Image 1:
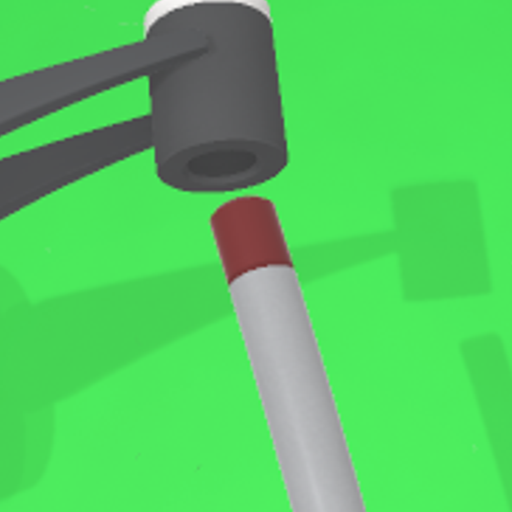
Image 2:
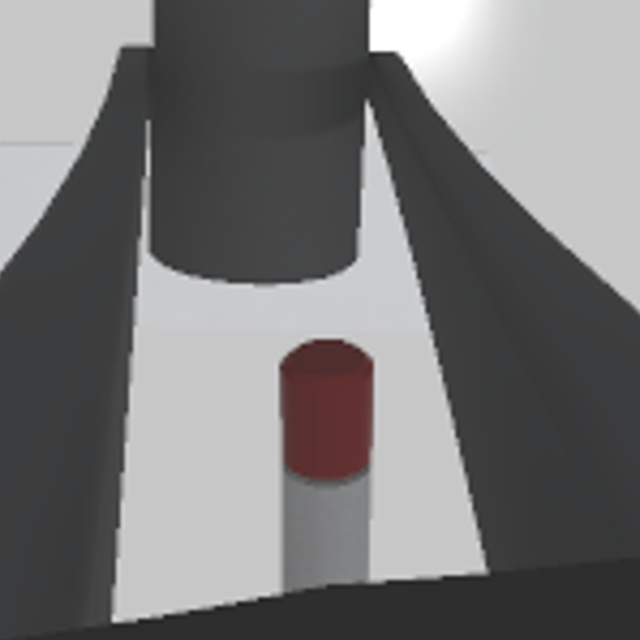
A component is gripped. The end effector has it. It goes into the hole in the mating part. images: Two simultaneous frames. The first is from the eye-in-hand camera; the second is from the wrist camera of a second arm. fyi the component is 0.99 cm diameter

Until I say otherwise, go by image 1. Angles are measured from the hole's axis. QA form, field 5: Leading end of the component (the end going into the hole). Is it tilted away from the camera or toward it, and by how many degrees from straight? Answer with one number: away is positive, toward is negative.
5°
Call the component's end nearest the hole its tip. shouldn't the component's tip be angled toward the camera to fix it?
yes
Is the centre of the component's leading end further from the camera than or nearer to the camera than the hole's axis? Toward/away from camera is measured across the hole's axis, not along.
Nearer
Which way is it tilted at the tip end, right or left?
left
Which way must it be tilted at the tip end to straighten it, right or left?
right
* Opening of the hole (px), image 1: (222, 167)
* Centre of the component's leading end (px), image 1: (240, 209)
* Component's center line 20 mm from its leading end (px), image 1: (274, 321)
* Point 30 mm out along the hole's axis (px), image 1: (240, 334)
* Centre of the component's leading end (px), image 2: (327, 357)
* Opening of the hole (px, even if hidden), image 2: (252, 253)
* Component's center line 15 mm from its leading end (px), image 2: (326, 475)
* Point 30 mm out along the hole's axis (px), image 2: (239, 522)
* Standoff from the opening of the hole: 11.9 mm
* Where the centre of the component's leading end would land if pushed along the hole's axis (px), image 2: (333, 247)
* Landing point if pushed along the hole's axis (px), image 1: (233, 143)
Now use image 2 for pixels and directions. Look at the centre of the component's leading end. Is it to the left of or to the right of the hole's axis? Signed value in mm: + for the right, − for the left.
8.1
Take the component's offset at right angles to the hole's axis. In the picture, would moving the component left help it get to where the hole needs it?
Yes
